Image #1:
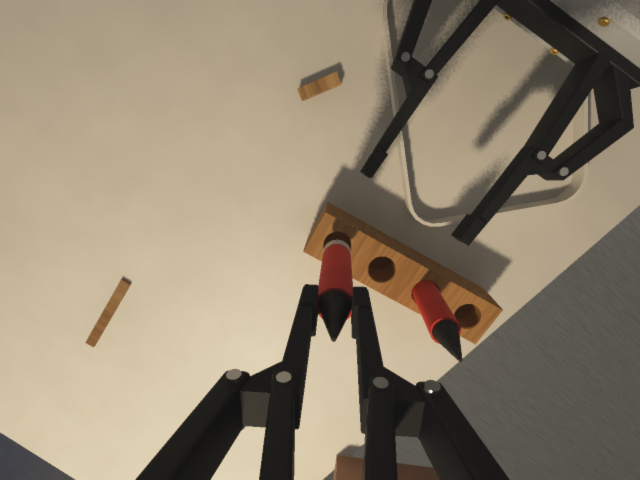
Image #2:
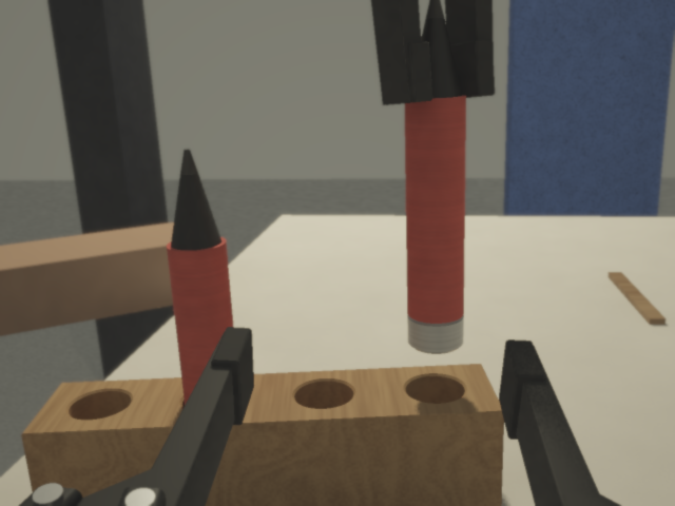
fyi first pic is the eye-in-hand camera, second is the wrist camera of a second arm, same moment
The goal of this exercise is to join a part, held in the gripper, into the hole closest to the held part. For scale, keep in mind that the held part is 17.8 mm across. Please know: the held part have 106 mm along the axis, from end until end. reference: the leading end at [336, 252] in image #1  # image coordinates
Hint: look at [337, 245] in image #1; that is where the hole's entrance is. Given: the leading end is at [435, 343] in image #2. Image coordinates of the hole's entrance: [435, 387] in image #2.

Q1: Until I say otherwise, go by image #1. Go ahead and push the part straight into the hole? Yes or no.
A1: Yes. It's lined up and straight, so push it straight in.
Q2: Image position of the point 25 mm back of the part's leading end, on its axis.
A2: [336, 265]
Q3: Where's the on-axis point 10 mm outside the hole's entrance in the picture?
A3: [337, 249]
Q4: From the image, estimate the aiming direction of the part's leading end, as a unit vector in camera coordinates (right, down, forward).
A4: [0.06, -0.28, 0.96]
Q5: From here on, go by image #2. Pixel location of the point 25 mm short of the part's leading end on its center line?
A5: [435, 269]
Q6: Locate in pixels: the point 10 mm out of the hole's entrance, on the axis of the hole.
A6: [435, 359]
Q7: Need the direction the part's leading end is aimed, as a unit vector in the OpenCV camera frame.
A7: [0.04, 0.96, 0.28]
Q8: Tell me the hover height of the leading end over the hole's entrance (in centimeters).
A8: 1.6
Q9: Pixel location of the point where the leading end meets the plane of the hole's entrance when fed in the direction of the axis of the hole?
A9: [435, 387]
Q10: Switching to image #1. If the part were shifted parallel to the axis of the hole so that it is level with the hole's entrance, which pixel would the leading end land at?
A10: [337, 245]
